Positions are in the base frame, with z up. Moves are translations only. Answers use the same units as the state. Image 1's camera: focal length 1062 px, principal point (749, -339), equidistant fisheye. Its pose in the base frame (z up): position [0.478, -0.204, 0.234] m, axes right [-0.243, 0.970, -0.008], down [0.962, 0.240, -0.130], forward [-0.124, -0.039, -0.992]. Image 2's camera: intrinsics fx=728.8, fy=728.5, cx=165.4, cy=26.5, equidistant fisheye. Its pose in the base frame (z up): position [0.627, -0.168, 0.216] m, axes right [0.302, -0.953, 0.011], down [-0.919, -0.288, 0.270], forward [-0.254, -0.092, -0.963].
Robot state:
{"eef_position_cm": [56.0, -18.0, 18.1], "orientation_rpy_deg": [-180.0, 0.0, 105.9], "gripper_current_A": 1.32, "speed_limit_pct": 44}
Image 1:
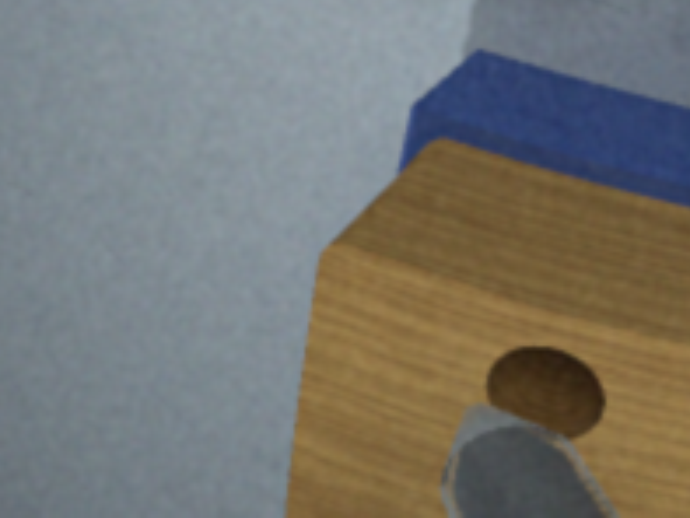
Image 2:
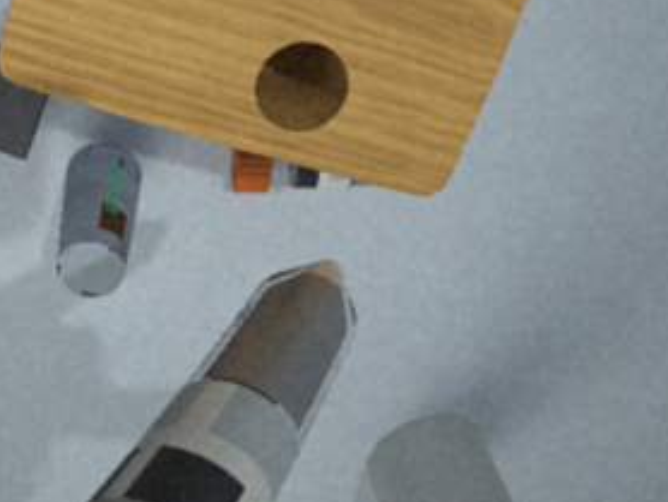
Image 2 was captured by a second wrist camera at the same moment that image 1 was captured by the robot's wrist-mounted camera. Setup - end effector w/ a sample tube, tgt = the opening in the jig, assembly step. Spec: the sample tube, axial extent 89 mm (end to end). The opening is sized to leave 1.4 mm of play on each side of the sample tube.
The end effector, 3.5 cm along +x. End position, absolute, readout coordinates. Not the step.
[59.5, -18.0, 18.1]
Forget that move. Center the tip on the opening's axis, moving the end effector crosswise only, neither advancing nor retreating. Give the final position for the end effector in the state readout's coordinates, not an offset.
[57.9, -17.5, 18.1]
